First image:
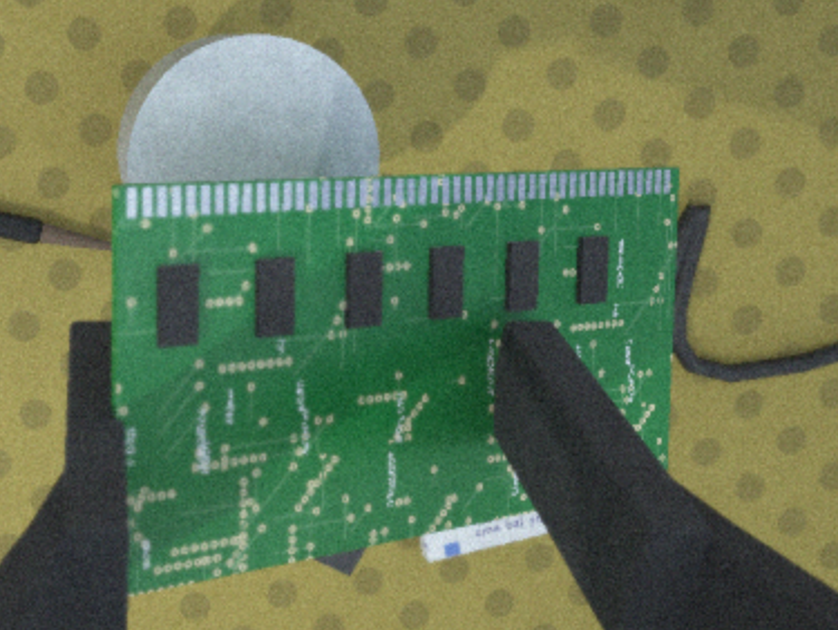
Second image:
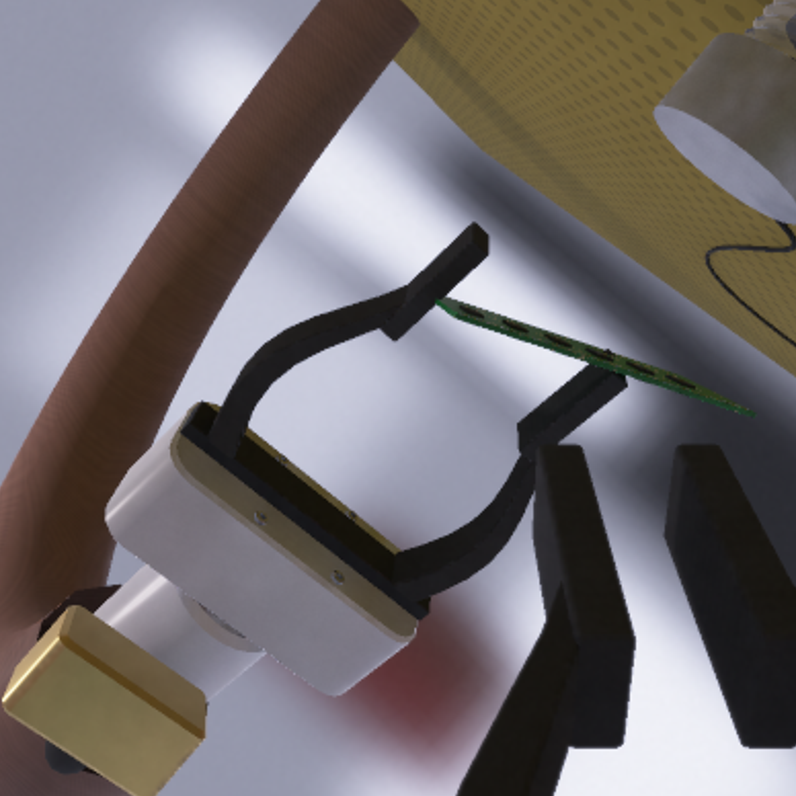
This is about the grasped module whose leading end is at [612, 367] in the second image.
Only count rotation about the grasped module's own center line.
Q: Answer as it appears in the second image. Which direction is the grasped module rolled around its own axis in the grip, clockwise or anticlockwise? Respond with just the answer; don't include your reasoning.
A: anticlockwise
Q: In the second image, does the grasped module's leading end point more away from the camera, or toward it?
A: toward
